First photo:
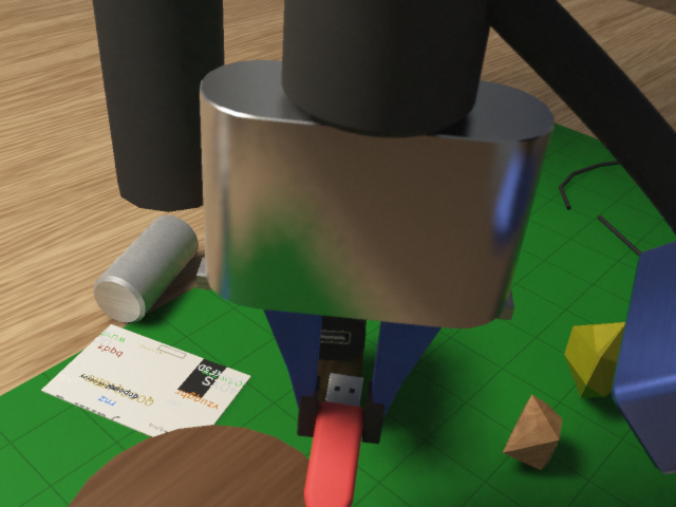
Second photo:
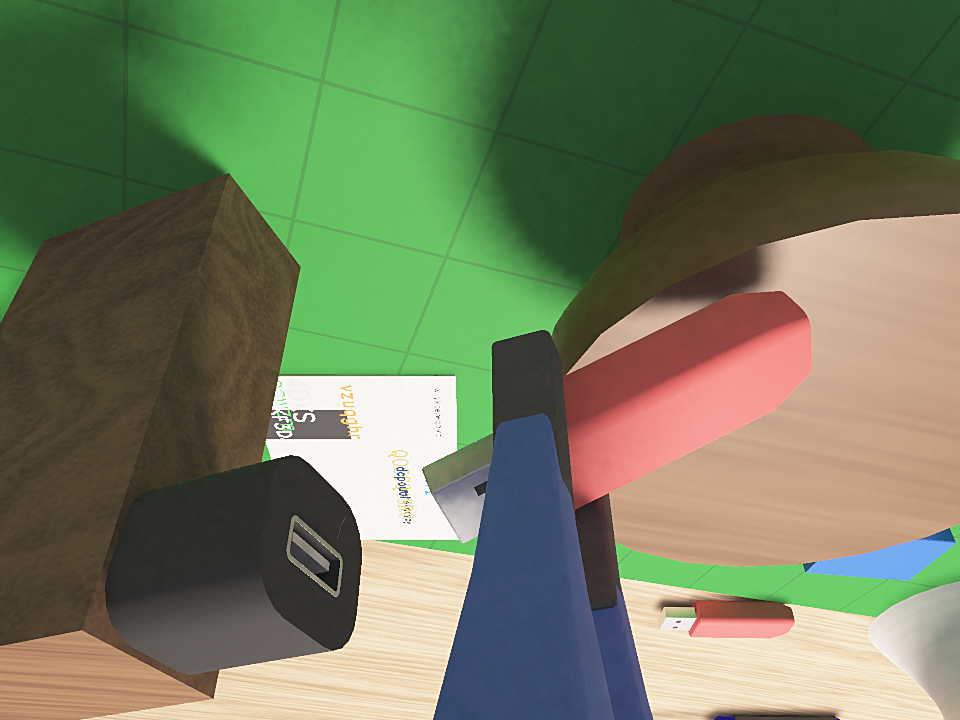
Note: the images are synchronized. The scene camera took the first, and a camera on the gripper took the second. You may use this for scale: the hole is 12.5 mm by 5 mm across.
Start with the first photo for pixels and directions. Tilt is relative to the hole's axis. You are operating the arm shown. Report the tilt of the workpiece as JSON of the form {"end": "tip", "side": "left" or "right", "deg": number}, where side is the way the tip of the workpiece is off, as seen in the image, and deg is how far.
{"end": "tip", "side": "right", "deg": 5.5}
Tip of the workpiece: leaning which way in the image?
Right
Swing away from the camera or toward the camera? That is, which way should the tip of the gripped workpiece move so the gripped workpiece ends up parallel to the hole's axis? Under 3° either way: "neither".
away
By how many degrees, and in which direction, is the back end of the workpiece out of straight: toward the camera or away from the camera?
20.6°, away from the camera
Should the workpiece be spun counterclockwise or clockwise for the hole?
Counterclockwise
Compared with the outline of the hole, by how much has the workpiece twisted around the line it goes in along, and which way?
Clockwise, 1.8°.
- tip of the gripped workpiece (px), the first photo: (346, 377)
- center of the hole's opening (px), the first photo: (332, 337)
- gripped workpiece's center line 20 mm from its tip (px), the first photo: (338, 430)
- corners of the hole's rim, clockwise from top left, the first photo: (316, 331), (349, 333), (348, 342), (316, 341)
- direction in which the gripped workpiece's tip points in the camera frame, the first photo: [0.14, -0.83, 0.55]
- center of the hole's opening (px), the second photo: (315, 557)
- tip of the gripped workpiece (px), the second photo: (441, 507)
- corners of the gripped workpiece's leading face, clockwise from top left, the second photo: (420, 467), (451, 518), (462, 545), (430, 494)
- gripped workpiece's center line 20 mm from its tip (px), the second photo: (585, 436)
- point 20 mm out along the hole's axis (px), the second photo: (450, 529)
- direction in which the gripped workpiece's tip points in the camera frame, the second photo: [-0.90, 0.44, -0.04]
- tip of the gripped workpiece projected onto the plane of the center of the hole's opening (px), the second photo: (292, 539)
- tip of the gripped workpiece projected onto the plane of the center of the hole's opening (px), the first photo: (347, 337)
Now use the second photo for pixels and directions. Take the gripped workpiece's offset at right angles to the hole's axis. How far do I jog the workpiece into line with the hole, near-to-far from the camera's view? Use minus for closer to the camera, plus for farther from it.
+5 mm
